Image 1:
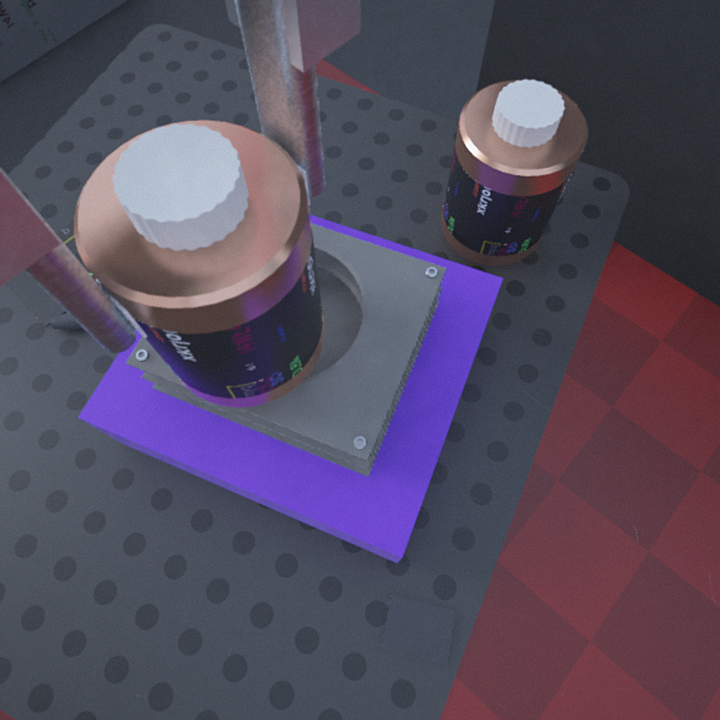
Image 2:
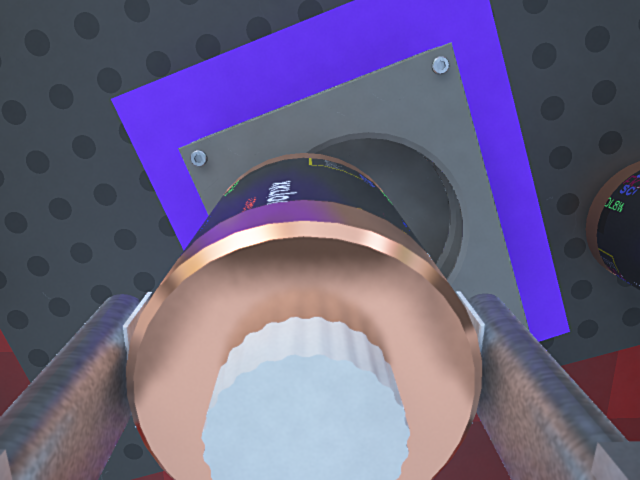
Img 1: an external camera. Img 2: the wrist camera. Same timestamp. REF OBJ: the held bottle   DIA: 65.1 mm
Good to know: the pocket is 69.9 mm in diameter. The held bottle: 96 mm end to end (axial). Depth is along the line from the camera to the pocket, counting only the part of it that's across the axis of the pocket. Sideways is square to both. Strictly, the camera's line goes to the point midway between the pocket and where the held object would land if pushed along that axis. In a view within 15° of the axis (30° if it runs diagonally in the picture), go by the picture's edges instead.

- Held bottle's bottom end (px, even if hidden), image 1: (247, 335)
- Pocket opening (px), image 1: (284, 308)
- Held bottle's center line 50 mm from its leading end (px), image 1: (218, 269)
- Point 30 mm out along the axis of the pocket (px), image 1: (273, 271)
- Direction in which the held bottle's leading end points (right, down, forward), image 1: [0.00, 0.40, 0.92]
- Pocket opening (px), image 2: (366, 237)
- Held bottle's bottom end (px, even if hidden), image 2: (305, 247)
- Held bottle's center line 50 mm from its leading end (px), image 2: (305, 313)
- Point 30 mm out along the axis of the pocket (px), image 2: (376, 267)
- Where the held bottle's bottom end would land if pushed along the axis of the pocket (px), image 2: (305, 241)
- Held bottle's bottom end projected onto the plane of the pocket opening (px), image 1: (250, 342)

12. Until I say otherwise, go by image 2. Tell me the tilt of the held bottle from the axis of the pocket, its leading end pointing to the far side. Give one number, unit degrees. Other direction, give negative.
-1

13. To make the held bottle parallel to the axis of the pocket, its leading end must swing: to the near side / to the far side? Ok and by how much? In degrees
Far side, 1 degree

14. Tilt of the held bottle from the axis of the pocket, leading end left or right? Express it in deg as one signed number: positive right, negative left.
-1

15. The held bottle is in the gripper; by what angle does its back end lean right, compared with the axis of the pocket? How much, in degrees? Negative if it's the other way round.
1
